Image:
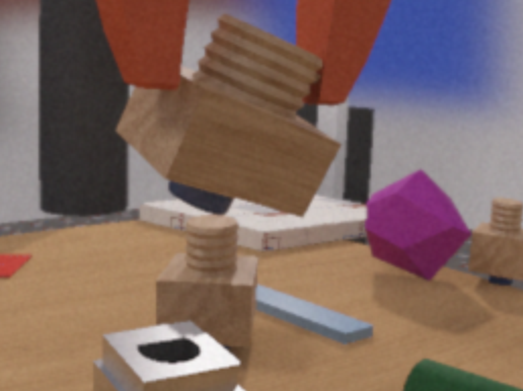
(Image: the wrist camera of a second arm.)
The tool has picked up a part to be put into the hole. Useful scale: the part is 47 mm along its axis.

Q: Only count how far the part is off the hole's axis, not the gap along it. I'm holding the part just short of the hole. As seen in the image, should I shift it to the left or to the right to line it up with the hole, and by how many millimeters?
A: To the left, 4.4 mm

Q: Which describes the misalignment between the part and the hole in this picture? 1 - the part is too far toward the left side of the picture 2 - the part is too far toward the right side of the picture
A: 2

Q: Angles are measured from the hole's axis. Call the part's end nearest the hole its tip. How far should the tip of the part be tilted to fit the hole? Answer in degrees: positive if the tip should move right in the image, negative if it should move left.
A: +19.3°

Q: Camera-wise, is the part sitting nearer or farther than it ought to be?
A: farther
